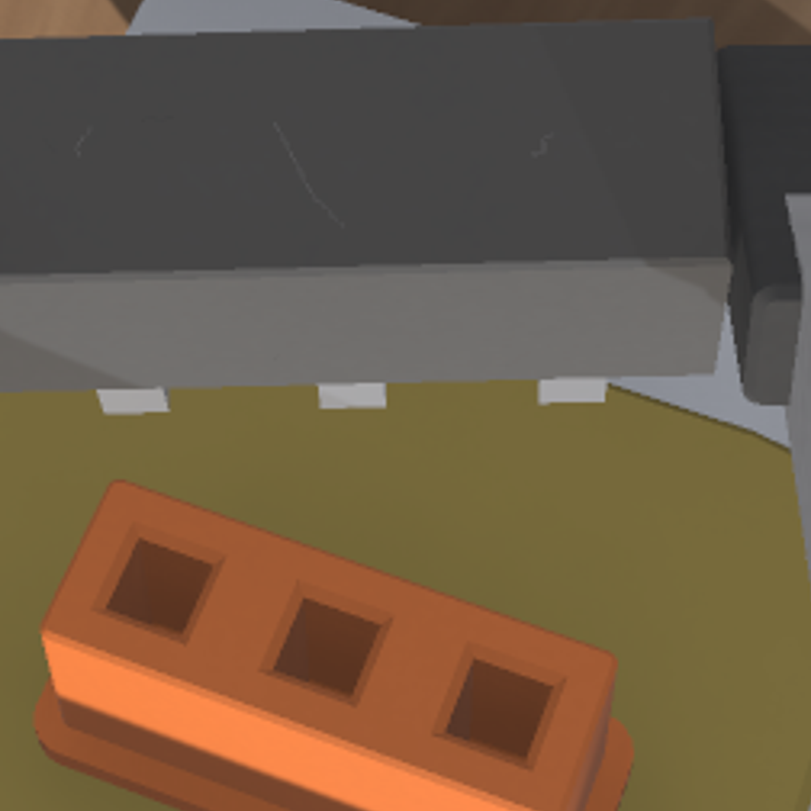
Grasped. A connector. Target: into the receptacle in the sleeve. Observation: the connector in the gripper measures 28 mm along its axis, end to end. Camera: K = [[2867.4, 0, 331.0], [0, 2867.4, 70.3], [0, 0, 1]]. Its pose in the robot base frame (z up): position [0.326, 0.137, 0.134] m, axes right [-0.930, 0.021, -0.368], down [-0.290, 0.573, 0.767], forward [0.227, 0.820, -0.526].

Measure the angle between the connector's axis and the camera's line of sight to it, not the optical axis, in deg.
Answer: 23
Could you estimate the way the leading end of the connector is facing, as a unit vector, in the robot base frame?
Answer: [0.01, 0.99, -0.11]
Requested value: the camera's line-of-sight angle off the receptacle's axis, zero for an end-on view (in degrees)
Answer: 24
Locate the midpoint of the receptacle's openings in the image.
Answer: (326,642)
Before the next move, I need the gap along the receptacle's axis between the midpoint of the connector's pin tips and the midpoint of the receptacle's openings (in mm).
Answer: 35.6
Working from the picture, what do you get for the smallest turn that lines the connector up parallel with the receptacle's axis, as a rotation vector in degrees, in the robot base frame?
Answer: [6, 0, 1]
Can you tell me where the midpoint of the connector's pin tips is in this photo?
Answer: (353,377)
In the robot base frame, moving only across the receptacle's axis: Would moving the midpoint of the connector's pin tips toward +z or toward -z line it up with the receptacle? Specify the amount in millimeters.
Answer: 0.9 mm +z
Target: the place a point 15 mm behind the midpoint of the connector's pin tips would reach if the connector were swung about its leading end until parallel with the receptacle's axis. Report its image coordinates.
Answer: (348,235)
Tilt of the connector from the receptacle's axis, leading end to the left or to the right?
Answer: Right
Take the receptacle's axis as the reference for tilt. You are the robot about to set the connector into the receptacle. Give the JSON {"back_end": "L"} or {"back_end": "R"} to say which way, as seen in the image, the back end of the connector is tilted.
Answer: {"back_end": "L"}
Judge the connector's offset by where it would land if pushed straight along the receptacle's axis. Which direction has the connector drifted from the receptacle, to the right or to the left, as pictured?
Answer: It has drifted to the right.
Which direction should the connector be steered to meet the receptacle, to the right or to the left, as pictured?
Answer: It should be steered to the left.
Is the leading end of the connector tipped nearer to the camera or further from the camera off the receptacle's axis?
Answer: Further
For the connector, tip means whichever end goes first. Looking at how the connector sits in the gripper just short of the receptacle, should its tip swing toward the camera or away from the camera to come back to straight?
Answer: Its tip should swing 6° toward the camera.
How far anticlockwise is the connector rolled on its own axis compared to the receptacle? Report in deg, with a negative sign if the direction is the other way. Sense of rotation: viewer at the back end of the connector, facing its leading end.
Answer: 22
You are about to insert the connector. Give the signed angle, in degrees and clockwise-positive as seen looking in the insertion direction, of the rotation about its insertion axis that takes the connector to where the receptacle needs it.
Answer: +22°
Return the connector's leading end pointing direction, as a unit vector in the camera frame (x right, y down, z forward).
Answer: [0.05, 0.48, 0.88]
